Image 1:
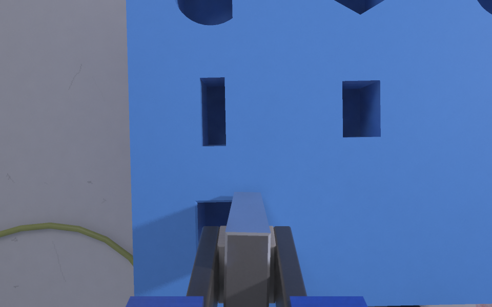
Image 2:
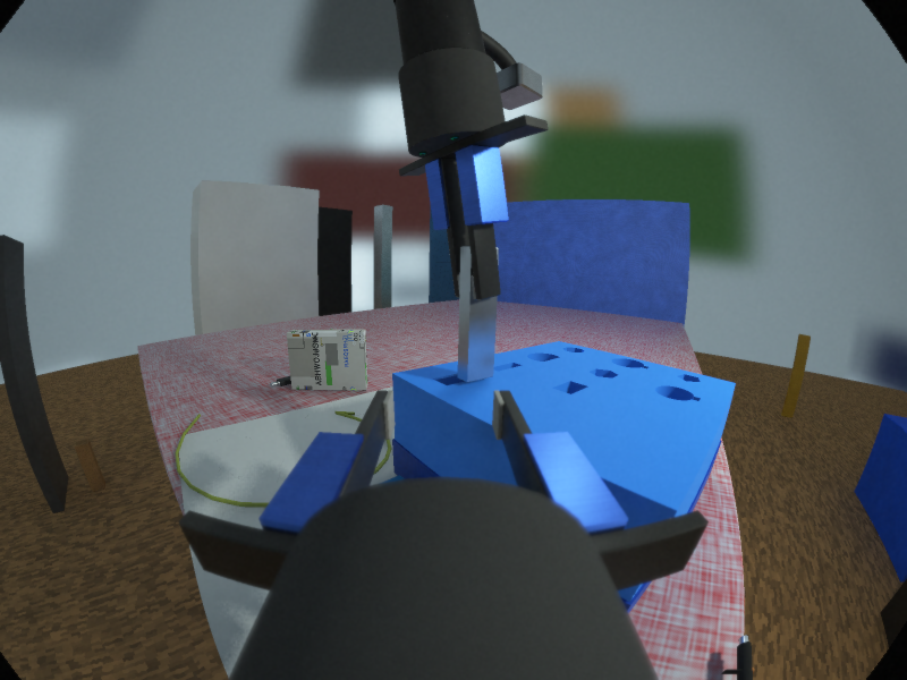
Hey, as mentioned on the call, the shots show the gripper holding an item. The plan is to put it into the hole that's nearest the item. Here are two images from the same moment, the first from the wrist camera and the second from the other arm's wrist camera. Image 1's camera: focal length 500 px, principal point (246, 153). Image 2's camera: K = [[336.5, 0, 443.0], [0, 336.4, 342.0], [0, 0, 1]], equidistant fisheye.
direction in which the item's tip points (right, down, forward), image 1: [0.00, -0.03, 1.00]
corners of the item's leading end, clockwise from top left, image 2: (458, 378), (482, 373), (492, 377), (467, 382)

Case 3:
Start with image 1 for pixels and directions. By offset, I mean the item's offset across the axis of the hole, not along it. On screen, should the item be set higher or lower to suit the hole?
lower
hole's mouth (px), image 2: (455, 378)
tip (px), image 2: (475, 377)
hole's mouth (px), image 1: (215, 234)
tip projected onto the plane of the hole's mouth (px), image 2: (475, 381)
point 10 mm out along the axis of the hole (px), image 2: (456, 365)

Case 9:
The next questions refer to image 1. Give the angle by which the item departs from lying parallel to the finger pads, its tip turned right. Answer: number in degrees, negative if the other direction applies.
0
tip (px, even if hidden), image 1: (246, 219)

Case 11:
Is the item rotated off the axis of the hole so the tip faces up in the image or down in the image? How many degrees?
0 deg
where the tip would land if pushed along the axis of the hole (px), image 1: (246, 218)
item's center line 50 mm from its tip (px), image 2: (478, 305)
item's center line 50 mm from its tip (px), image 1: (246, 245)
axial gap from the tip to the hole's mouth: 2.8 mm
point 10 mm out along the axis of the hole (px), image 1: (214, 239)
